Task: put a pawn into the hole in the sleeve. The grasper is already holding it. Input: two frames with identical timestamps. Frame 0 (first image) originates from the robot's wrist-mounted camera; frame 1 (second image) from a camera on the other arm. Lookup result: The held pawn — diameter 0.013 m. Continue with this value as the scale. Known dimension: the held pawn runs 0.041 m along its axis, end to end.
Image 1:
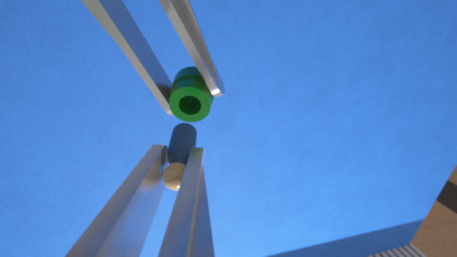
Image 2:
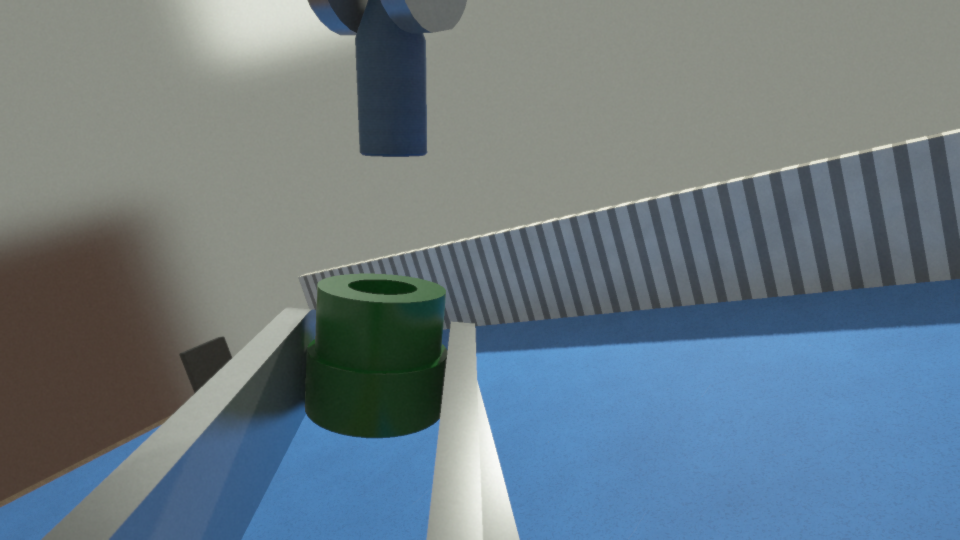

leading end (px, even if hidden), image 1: (184, 132)
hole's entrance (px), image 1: (189, 105)
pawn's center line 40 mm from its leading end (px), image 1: (175, 184)
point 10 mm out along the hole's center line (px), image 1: (187, 114)
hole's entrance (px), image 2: (383, 286)
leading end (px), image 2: (393, 155)
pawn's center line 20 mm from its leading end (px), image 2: (390, 44)
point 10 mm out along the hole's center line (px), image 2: (386, 237)
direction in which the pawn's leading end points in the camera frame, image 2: [-0.01, 0.97, 0.25]
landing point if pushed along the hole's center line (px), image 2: (385, 285)
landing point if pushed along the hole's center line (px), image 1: (190, 107)

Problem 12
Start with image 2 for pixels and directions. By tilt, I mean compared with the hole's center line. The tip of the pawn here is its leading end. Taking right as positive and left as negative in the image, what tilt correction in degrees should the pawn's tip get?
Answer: -5°

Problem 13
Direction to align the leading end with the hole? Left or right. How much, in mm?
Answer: left, 0.5 mm

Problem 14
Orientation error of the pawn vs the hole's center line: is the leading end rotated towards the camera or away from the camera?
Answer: away

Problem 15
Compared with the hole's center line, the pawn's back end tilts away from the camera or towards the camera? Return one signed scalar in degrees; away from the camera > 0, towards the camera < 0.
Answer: -4
